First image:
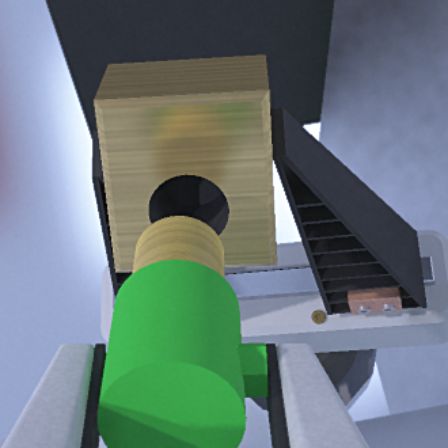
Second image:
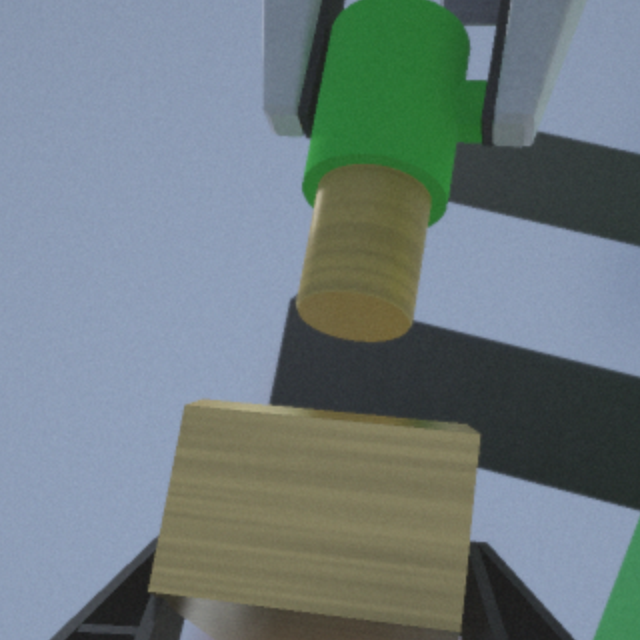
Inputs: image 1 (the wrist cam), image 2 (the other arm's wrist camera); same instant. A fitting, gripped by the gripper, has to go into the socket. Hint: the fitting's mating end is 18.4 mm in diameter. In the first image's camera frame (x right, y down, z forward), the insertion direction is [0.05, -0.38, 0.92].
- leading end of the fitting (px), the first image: [179, 252]
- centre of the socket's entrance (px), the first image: [188, 211]
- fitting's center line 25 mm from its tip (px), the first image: [176, 325]
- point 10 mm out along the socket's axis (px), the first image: [186, 232]
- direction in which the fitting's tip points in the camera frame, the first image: [0.02, -0.41, 0.91]
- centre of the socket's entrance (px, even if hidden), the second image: [337, 447]
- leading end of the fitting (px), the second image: [353, 318]
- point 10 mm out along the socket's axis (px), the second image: [346, 384]
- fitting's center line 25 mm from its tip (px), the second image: [377, 176]
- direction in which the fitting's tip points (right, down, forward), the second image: [-0.17, 0.95, -0.25]
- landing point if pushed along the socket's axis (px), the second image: [334, 451]
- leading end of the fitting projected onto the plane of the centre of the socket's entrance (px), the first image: [185, 204]

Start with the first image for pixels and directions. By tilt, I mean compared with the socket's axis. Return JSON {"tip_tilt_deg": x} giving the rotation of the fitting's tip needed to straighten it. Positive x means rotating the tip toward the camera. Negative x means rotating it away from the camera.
{"tip_tilt_deg": -2}

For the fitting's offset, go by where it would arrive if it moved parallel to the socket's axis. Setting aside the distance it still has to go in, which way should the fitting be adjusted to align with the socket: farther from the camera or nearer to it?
Farther

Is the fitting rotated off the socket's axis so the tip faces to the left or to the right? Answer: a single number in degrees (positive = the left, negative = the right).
2

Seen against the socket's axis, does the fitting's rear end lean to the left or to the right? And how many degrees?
right, 2°
